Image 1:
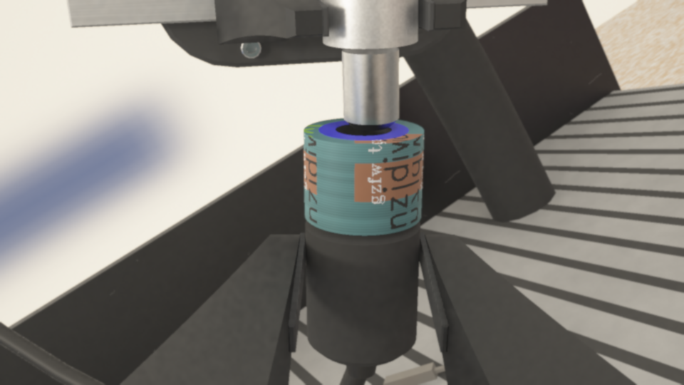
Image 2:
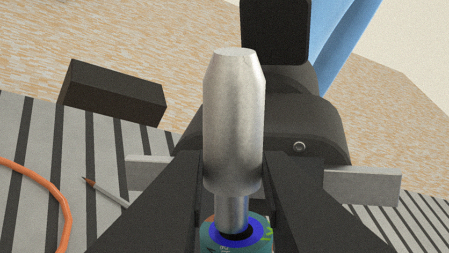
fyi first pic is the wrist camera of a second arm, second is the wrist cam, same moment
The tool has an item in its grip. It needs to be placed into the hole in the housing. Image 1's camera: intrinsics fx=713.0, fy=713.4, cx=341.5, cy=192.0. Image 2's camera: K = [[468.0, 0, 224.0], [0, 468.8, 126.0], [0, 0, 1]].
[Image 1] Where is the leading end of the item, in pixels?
[371, 125]
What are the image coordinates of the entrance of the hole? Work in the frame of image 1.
[363, 129]
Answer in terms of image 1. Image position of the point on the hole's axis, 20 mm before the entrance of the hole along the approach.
[364, 6]
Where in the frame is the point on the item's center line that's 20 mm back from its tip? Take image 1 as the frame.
[369, 2]
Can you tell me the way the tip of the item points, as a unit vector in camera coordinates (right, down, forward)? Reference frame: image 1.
[0.03, 0.93, 0.36]
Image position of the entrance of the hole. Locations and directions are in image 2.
[236, 230]
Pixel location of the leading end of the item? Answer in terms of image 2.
[231, 228]
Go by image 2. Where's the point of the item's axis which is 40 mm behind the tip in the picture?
[233, 86]
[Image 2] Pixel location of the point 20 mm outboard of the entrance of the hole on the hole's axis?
[235, 165]
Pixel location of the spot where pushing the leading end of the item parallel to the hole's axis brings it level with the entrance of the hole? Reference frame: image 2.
[231, 230]
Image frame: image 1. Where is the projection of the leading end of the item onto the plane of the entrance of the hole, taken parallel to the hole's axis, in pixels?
[371, 129]
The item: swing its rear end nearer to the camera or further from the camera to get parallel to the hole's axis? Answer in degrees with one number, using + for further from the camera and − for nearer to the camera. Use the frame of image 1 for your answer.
+3
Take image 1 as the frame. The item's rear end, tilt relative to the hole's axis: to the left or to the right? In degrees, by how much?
Left, 1°
